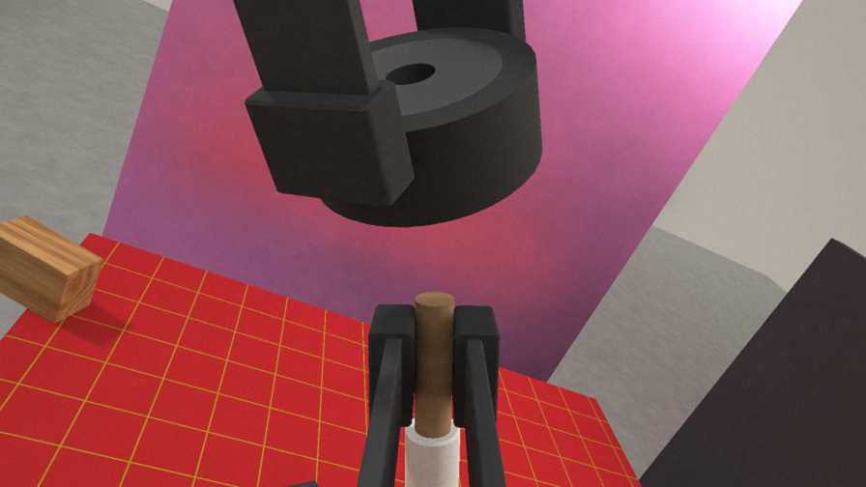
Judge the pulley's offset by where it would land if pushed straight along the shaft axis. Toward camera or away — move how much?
5 mm away from the camera.
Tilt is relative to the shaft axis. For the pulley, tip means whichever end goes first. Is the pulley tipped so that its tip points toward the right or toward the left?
Its tip points toward the right.
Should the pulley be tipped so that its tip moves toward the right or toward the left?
Its tip should move toward the left.
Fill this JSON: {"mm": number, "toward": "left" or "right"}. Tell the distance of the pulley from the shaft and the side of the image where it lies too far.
{"mm": 2, "toward": "left"}
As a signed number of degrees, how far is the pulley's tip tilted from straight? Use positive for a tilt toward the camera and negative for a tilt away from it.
-20.1°
